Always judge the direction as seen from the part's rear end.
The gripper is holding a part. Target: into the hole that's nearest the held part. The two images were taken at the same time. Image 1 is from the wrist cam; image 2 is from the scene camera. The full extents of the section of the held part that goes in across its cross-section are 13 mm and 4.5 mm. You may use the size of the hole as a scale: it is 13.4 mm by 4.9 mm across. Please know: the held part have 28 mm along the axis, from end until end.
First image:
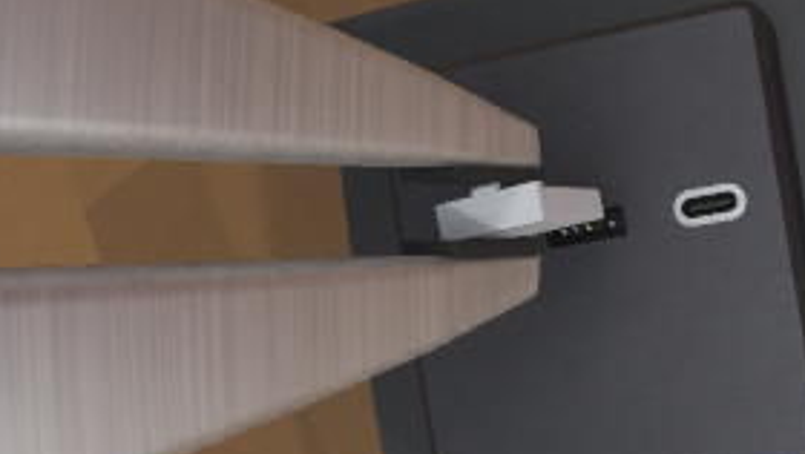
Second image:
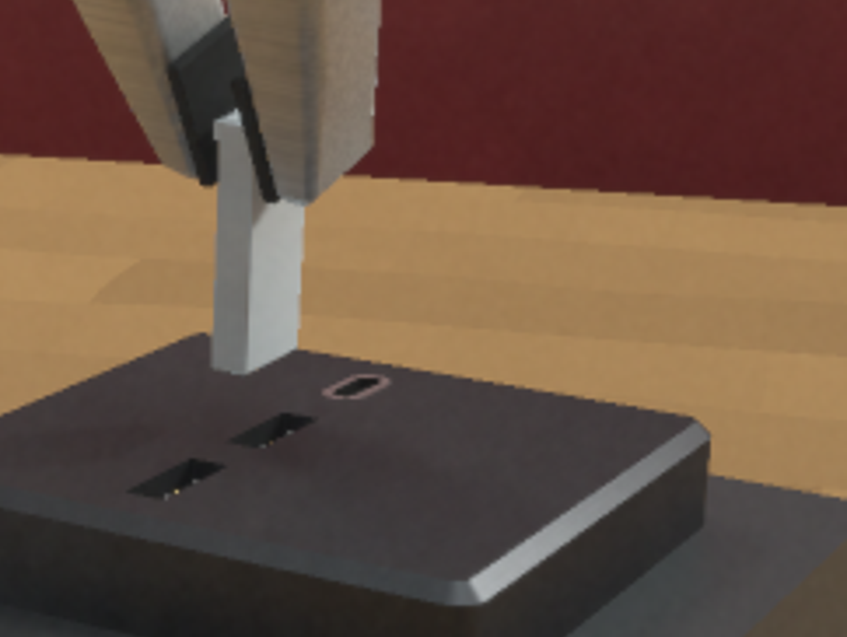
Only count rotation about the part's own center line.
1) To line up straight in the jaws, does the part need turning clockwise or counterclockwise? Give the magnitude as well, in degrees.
Clockwise, 12°
